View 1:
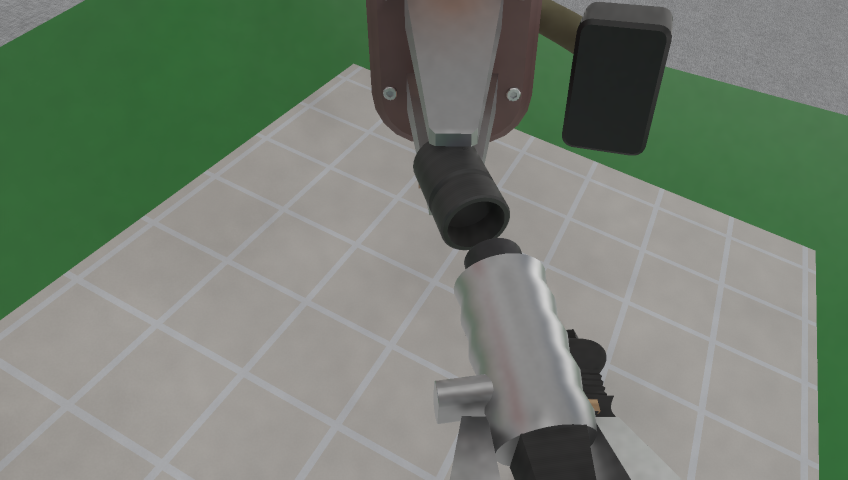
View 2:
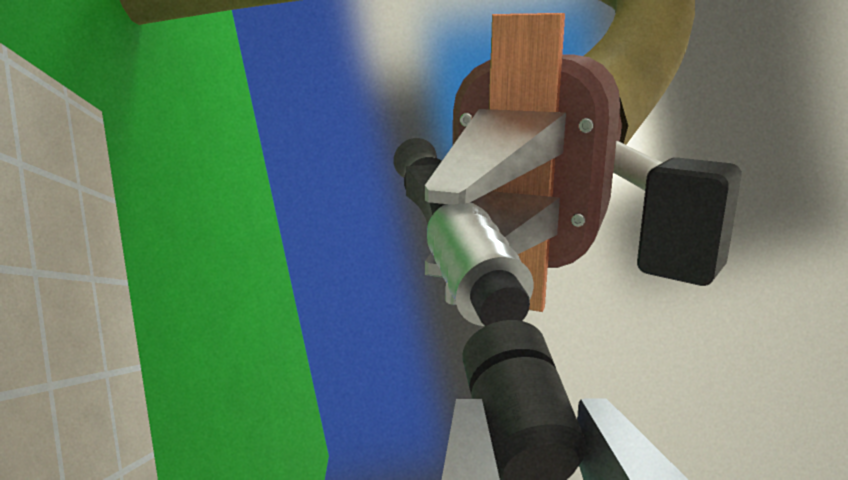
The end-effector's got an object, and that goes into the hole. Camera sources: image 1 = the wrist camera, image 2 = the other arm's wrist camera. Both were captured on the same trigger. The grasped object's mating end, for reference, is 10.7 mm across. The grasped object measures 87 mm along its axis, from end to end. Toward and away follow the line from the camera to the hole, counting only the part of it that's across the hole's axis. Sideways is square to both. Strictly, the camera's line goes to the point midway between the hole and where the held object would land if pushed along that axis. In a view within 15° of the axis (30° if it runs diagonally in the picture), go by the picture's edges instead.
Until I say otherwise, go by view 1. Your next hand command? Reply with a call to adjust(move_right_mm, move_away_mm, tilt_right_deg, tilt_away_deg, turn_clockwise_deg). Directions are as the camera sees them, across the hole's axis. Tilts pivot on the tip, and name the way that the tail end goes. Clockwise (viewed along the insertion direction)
adjust(0.0, 3.6, 9, -2, 0)

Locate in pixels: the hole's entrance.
(476, 224)

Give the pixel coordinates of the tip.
(492, 256)

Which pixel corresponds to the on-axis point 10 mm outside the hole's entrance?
(493, 259)

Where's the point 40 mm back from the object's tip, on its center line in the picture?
(553, 473)

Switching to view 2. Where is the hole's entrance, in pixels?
(503, 349)

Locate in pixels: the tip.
(505, 309)

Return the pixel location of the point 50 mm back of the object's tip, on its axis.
(443, 206)

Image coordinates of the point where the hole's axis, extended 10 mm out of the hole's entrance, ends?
(491, 312)

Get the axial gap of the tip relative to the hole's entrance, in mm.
12.1 mm

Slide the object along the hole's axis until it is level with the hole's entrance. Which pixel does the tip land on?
(520, 354)

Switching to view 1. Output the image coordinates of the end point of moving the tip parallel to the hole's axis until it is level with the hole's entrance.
(470, 213)

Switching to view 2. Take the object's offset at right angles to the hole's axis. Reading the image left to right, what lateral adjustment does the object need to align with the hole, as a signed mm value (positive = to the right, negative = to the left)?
-2.7 mm

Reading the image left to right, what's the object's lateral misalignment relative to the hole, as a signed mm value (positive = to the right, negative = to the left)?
+2.7 mm

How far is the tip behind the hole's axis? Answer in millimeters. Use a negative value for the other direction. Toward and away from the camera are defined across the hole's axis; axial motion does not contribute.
2.4

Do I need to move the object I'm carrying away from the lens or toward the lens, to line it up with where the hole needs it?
I need to move it toward the lens.
